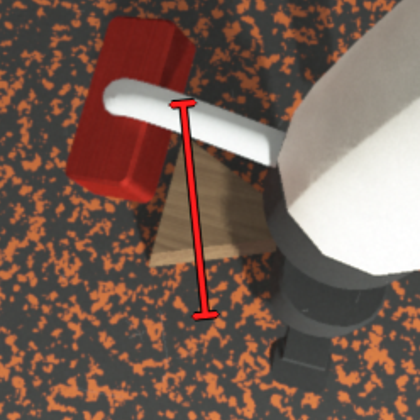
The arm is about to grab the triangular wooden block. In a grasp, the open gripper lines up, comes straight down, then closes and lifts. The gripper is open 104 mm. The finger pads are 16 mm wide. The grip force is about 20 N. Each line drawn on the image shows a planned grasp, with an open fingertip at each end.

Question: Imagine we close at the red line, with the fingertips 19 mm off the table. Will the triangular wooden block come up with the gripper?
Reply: Yes.
